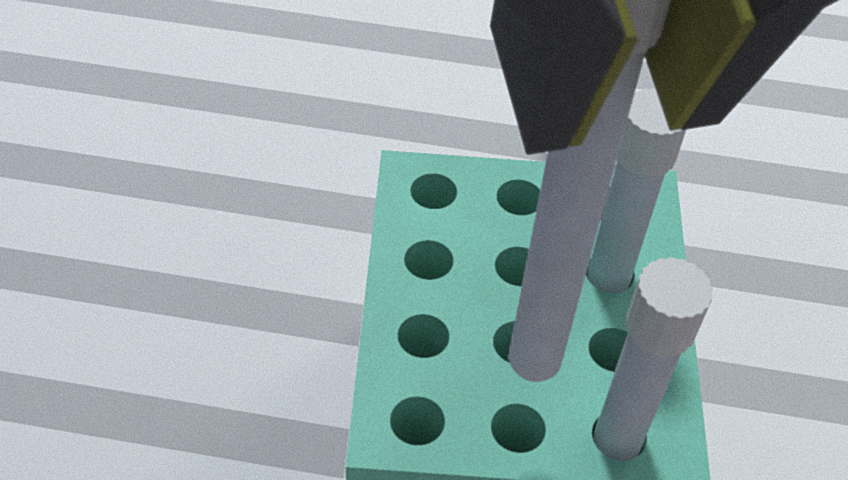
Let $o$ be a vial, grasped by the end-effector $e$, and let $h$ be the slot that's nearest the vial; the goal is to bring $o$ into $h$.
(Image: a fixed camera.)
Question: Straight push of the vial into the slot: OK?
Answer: Yes. It's lined up and straight, so guide it straight in.
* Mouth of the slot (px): (518, 427)
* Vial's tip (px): (534, 361)
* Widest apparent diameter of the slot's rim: 56 px
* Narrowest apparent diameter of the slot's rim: 48 px
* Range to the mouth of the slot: 21.7 cm
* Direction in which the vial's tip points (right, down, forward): [-0.04, 0.61, 0.79]
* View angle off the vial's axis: 32 degrees
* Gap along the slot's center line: 2.46 cm
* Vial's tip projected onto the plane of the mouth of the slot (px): (519, 427)
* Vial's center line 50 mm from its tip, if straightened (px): (577, 174)
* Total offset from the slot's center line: 0.02 cm
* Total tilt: 0 degrees
